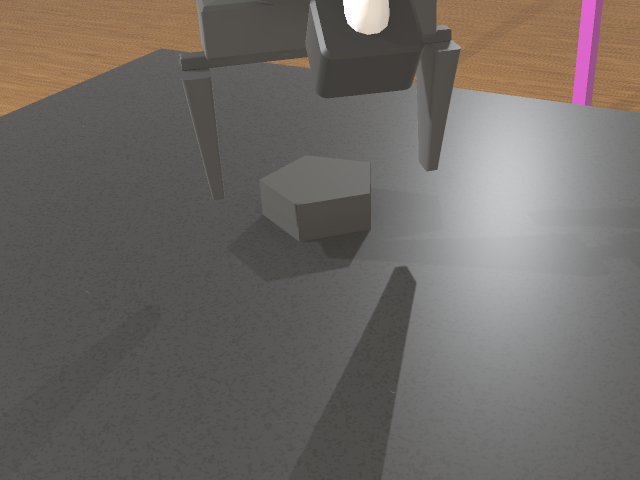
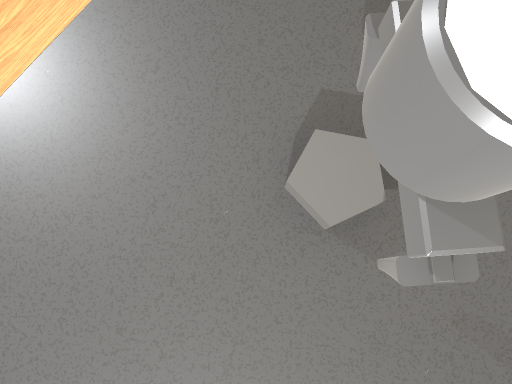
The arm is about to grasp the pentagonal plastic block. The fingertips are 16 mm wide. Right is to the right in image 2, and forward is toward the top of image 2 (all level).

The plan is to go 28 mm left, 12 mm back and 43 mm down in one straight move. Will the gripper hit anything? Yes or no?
Yes
